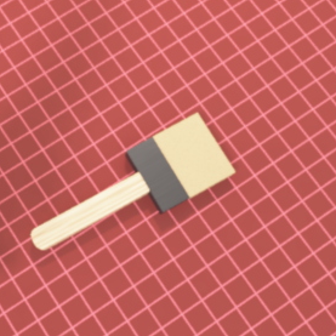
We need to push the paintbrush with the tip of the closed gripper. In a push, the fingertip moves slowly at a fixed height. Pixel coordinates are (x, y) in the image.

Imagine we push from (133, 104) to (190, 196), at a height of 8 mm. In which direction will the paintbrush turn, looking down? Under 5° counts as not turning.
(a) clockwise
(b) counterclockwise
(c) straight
a

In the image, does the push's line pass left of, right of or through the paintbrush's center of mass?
Right of it

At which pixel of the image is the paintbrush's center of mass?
(148, 180)

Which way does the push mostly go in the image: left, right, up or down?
down
